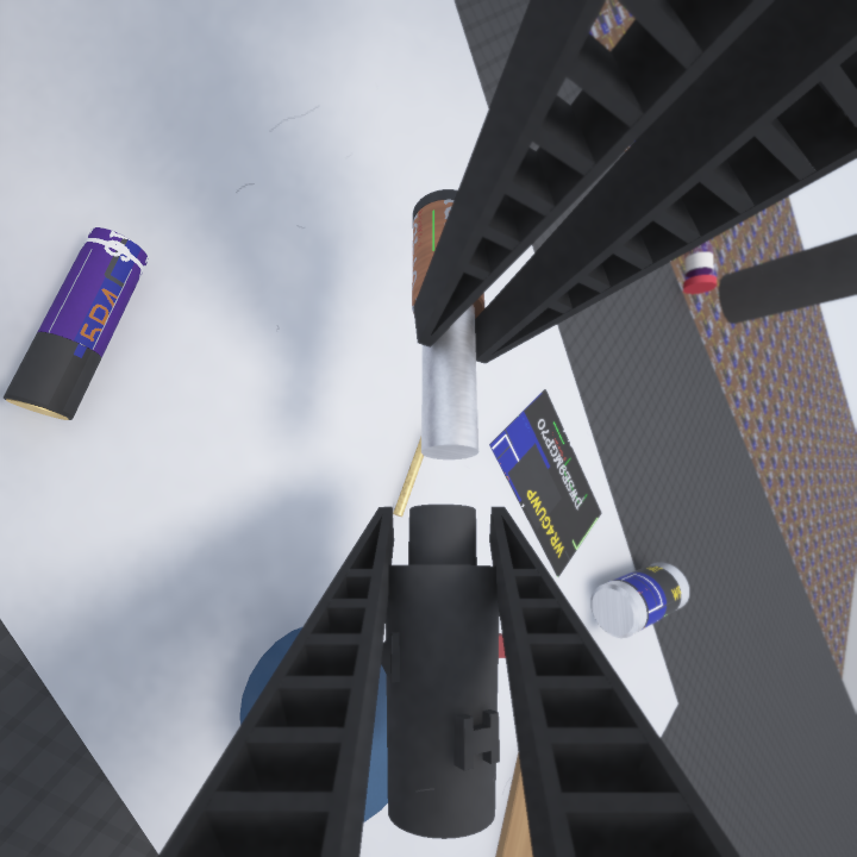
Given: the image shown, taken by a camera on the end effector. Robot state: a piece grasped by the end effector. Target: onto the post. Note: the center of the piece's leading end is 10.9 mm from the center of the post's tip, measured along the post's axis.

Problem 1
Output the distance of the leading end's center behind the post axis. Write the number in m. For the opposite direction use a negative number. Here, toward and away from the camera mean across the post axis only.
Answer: 0.0169

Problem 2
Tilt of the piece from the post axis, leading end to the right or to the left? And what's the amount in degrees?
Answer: 0.7° right

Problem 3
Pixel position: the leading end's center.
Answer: [442, 508]

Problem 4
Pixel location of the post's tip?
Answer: [450, 452]

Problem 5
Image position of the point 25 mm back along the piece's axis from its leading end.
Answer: [442, 607]

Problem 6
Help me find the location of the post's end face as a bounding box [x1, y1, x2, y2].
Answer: [421, 444, 478, 459]

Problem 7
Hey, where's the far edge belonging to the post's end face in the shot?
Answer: [449, 459]

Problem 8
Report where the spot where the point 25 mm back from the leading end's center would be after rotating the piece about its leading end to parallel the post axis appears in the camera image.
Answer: [443, 607]

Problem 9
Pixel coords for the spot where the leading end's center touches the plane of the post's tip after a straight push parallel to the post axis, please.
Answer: [442, 469]

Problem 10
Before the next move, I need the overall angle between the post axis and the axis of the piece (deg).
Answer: 1.2
